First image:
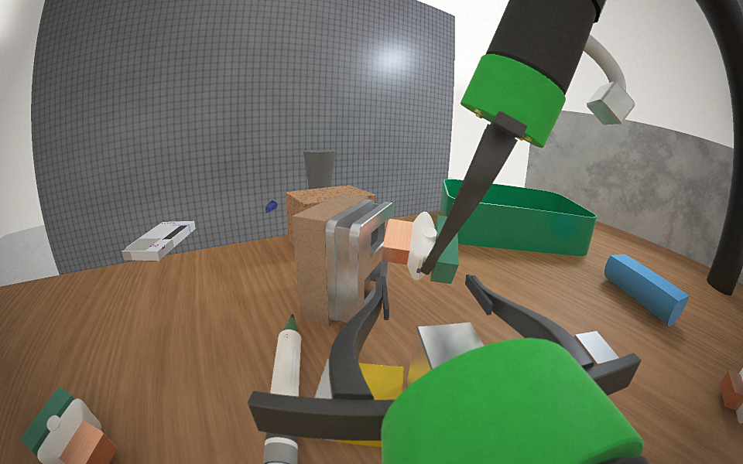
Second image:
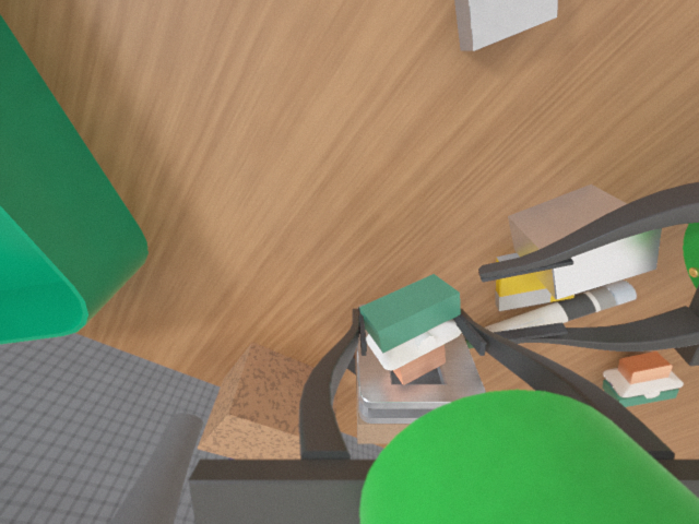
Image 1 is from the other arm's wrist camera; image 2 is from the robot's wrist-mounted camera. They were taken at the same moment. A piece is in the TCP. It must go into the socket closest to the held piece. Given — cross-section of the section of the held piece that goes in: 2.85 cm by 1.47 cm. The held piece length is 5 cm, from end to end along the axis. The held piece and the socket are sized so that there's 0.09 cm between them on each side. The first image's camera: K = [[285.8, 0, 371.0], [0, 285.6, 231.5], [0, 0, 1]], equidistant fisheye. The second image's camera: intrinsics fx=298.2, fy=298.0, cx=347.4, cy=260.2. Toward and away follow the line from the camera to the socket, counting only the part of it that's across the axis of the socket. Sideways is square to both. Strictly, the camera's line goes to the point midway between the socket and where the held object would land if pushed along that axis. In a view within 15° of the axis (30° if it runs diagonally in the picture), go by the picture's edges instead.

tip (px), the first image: [385, 239]
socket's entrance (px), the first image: [378, 238]
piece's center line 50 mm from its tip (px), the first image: [454, 249]
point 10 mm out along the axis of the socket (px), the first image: [392, 240]
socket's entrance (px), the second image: [416, 370]
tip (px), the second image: [417, 365]
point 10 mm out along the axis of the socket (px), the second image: [418, 360]
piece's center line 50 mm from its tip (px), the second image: [408, 300]
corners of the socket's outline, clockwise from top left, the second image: [389, 358], [438, 358], [445, 383], [392, 383]
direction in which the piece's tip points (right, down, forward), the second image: [0.21, 0.84, 0.51]
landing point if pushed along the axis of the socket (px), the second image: [416, 370]
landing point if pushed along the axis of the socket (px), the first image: [378, 238]
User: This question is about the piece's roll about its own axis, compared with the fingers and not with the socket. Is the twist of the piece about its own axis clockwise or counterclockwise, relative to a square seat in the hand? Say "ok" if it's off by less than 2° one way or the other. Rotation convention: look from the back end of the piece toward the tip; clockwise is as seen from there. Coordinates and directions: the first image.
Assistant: counterclockwise
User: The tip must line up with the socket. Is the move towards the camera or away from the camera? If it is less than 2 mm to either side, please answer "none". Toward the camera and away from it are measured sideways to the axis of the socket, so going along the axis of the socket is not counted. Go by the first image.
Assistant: none
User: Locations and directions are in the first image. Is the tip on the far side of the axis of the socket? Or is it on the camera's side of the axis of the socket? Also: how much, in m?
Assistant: camera's side, 0.0002 m
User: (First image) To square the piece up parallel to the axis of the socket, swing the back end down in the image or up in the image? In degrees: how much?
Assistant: down, 1°
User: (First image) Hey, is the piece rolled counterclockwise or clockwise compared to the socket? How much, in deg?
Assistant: counterclockwise, 23°
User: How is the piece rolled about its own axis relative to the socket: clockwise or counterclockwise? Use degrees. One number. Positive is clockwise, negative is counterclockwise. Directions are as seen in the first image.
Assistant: -23
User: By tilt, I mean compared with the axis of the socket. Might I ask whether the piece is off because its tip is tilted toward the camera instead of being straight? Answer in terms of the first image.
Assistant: Yes
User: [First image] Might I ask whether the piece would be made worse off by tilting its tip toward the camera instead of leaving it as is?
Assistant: Yes
